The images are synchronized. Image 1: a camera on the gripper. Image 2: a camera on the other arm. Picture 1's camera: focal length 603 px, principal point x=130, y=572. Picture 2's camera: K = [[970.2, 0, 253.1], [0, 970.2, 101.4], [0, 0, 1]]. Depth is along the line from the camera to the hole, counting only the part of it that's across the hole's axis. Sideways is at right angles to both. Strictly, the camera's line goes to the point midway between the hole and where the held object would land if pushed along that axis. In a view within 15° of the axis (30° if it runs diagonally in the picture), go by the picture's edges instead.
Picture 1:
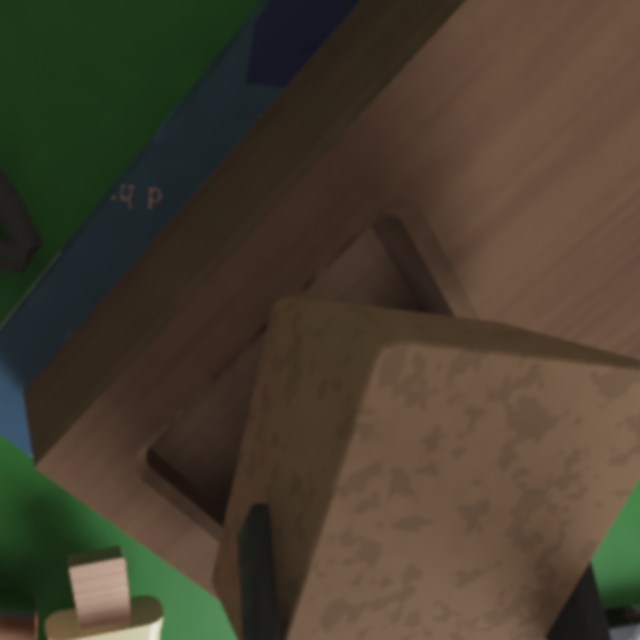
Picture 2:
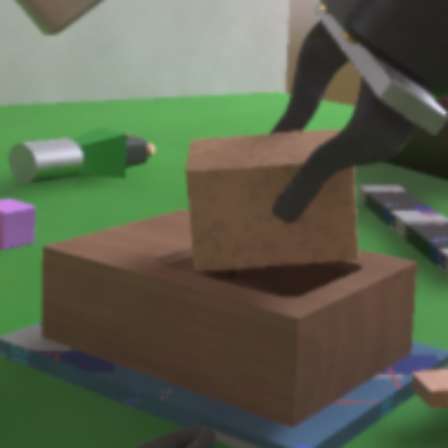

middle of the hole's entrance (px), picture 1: x=325, y=425
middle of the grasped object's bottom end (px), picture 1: x=346, y=468
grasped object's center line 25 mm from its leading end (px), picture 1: x=433, y=544
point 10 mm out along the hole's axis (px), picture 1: x=355, y=454
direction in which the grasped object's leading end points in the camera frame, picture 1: [-0.13, -0.52, 0.84]
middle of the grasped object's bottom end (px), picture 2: x=274, y=243
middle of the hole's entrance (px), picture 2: x=258, y=263
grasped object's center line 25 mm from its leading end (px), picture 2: x=268, y=163
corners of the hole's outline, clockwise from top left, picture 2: x=156, y=260, x=232, y=236, x=359, y=266, x=290, y=296
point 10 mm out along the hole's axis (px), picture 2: x=260, y=231
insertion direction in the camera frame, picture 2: [-0.04, 0.99, 0.13]
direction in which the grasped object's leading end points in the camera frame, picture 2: [0.07, 0.98, 0.21]
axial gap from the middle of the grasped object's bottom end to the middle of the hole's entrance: 5.6 mm
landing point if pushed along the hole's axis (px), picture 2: x=273, y=261
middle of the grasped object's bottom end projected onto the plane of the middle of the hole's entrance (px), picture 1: x=330, y=451
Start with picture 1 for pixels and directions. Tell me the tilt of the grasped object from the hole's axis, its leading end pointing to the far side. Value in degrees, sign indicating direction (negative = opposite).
7.5
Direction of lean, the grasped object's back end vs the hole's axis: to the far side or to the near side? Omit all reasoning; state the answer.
near side
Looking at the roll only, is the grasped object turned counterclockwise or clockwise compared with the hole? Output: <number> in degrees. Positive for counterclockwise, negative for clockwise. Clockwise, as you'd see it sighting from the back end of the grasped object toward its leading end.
37.0
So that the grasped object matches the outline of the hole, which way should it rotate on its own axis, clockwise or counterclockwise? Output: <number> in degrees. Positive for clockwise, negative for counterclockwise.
37.0
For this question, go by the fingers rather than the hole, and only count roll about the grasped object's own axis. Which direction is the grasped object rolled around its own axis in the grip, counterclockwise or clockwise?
clockwise
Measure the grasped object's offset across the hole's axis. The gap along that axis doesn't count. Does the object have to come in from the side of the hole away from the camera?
Yes
